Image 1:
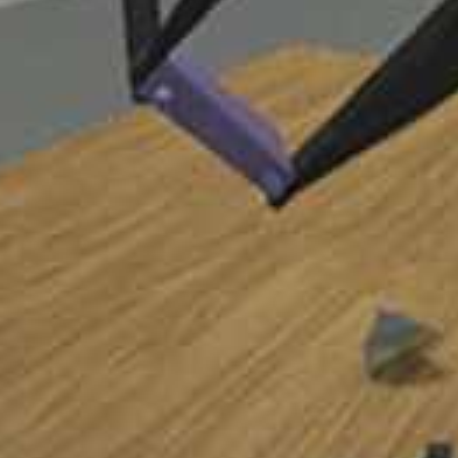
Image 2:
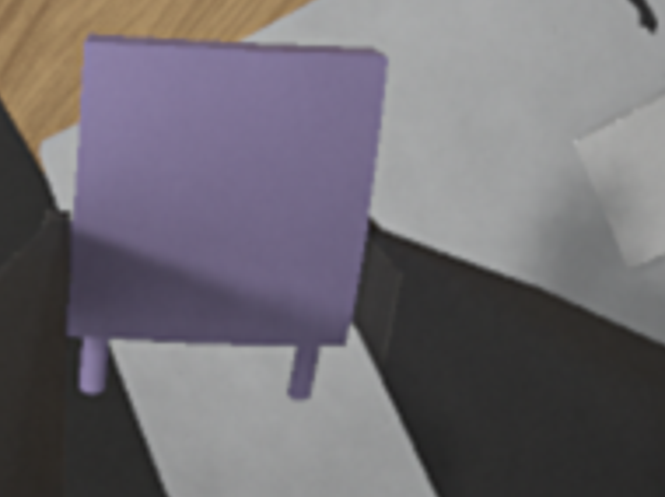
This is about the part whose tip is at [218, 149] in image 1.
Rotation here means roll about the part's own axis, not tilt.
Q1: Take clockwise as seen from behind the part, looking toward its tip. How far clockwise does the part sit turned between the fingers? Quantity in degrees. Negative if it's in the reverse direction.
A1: 4.2
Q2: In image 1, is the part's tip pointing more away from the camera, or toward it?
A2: toward
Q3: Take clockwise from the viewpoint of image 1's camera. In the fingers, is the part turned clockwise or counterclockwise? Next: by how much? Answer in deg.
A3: counterclockwise, 4.2°
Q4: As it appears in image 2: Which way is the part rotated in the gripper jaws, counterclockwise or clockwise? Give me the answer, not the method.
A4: clockwise
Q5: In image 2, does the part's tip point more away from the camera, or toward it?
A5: away
